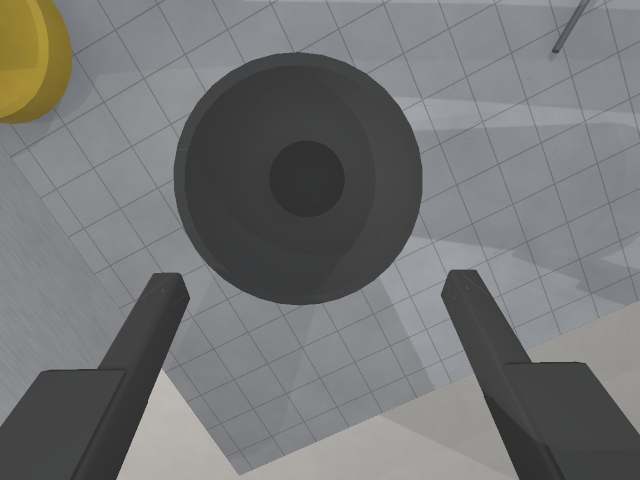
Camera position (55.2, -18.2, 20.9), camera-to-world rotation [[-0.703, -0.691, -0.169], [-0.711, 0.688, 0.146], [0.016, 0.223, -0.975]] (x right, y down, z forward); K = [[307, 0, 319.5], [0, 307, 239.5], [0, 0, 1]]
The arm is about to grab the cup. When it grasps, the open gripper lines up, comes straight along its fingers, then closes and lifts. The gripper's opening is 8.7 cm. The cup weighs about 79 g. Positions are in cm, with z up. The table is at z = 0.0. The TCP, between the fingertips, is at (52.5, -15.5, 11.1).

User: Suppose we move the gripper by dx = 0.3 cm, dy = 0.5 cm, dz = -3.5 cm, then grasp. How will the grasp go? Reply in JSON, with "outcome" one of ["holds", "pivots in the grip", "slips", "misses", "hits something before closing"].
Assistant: {"outcome": "slips"}
